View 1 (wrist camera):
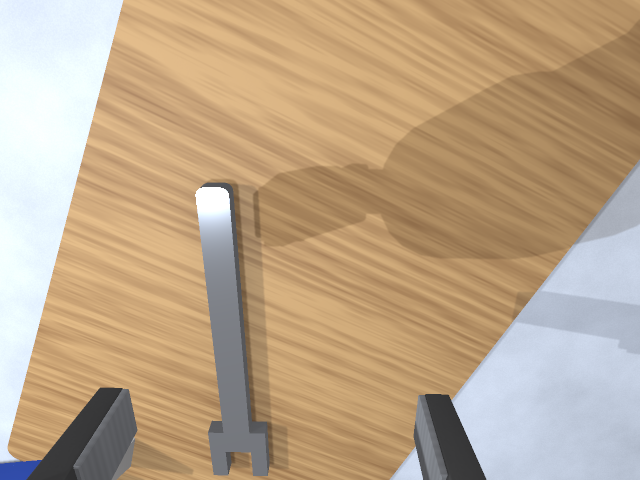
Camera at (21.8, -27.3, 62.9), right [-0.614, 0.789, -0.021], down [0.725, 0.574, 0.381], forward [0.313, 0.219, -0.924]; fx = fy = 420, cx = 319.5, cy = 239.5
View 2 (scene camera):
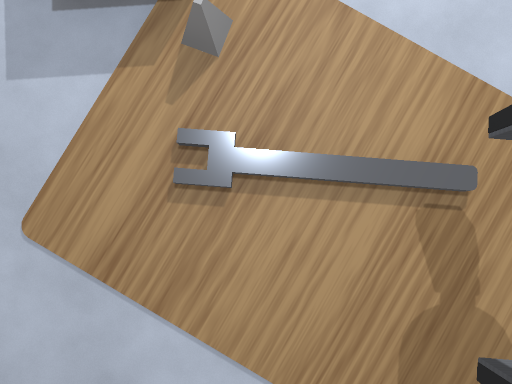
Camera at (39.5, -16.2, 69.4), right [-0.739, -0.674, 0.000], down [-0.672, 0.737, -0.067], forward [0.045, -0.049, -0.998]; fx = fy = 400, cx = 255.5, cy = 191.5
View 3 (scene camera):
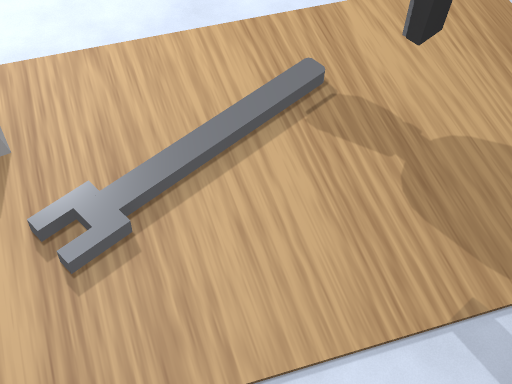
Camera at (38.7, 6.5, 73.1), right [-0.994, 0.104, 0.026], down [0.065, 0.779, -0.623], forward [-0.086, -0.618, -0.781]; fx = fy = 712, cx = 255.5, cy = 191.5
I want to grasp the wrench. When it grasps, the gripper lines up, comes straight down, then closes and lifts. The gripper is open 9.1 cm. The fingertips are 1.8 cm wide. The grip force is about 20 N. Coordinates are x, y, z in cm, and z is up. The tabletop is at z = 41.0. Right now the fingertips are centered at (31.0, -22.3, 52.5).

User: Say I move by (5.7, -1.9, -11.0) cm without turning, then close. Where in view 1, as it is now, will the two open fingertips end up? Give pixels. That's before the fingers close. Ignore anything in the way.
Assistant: (139, 311) and (291, 314)

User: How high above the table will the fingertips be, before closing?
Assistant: 0.5 cm

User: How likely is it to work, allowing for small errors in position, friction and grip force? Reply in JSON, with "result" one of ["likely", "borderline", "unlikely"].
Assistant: {"result": "likely"}

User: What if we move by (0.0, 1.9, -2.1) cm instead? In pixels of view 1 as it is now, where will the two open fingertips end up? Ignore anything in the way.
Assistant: (202, 392) and (442, 397)

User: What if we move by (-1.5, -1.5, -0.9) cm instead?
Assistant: (127, 339) and (408, 344)
